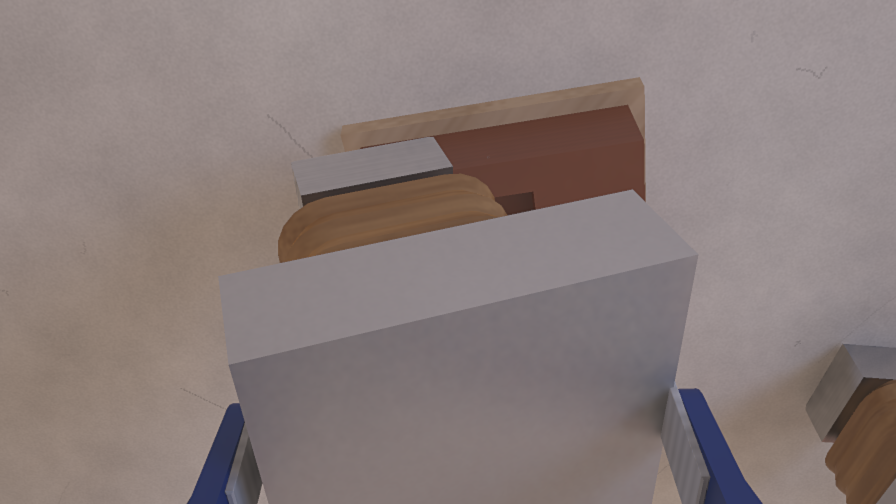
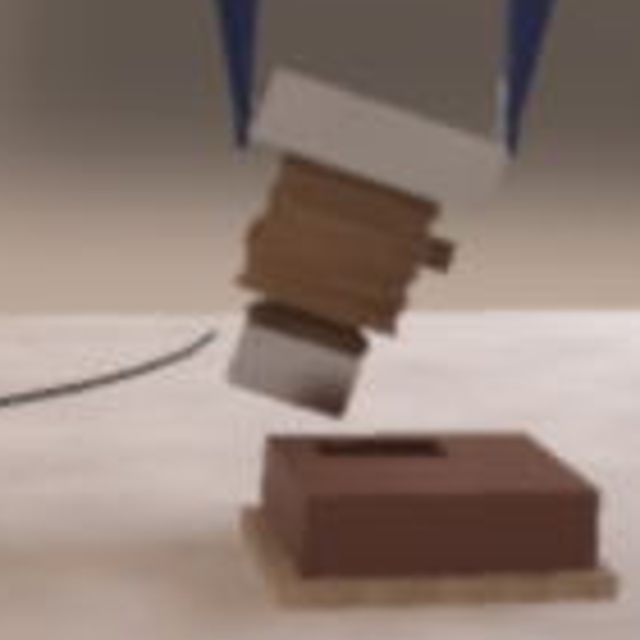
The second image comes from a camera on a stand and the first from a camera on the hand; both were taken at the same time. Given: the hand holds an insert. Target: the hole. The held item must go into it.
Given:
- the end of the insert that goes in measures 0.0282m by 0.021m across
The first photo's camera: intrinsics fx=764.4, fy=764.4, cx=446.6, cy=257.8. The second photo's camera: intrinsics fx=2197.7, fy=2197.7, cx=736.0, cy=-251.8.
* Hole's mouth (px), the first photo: (475, 240)
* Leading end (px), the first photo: (367, 192)
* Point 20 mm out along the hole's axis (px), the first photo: (480, 297)
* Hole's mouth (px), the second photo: (379, 448)
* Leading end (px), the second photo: (283, 396)
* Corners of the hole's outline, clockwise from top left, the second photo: (309, 440), (433, 439), (451, 456), (323, 458)
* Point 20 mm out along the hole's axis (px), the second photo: (386, 357)
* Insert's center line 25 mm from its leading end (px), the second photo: (321, 291)
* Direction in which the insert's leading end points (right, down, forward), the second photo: [-0.32, 0.92, -0.21]
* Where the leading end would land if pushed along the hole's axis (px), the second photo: (280, 431)
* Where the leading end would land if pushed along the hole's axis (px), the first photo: (369, 172)
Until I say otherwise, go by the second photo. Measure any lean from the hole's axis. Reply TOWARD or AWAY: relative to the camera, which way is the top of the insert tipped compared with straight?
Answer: AWAY
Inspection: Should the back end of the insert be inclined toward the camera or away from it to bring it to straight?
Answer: The back end should be inclined 2° toward the camera.
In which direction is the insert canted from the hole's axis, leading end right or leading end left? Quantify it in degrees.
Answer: 16° left
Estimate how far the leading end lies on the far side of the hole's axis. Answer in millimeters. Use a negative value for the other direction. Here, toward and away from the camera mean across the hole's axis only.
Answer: 18.2
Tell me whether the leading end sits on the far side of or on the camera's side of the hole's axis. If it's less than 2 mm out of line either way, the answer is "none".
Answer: Far side
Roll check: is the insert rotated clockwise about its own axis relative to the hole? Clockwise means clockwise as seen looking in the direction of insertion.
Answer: Yes
